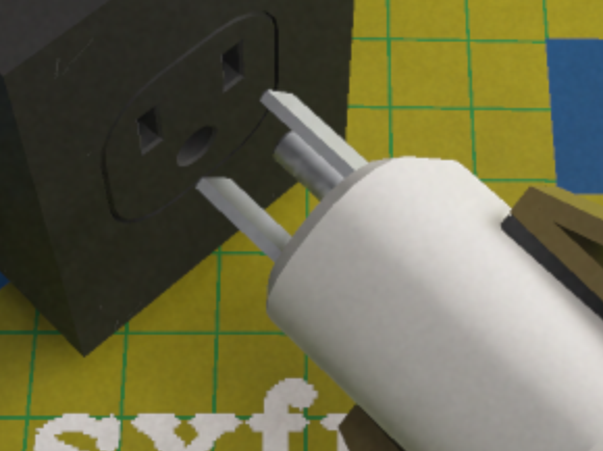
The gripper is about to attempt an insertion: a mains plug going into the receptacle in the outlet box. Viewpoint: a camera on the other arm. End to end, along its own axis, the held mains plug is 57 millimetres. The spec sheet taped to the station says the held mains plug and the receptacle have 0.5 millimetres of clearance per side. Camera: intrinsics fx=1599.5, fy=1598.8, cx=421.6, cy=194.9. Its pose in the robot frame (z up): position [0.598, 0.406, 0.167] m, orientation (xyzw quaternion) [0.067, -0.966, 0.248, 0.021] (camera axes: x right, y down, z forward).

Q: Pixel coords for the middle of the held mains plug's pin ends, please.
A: x=262, y=140
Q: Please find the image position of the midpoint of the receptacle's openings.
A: x=194, y=120
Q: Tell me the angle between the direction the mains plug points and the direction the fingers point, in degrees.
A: 0°
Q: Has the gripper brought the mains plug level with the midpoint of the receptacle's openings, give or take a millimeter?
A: no
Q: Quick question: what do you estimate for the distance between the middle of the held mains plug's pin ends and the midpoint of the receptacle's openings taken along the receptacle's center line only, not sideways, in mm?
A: 7.4 mm
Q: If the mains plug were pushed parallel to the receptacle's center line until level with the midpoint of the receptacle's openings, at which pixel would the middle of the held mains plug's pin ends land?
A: x=220, y=100
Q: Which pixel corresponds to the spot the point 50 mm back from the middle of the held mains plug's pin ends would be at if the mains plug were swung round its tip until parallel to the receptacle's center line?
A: x=575, y=429
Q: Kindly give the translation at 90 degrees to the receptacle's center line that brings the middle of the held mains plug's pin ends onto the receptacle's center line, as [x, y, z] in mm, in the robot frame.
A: [2.5, 3.2, 0.0]
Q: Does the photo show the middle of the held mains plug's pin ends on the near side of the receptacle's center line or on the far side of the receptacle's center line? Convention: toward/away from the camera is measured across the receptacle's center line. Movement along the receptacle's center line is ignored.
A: far side
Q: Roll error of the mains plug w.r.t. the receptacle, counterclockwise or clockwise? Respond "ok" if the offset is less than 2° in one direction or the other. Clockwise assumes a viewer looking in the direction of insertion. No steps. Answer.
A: counterclockwise
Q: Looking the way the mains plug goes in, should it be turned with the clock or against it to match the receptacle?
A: With it
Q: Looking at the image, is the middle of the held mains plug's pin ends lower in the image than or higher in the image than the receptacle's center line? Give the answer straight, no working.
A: higher
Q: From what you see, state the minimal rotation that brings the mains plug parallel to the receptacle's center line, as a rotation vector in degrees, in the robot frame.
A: [0, 0, 0]
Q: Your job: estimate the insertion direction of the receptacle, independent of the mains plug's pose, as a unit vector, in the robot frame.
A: [0.79, -0.61, 0.00]
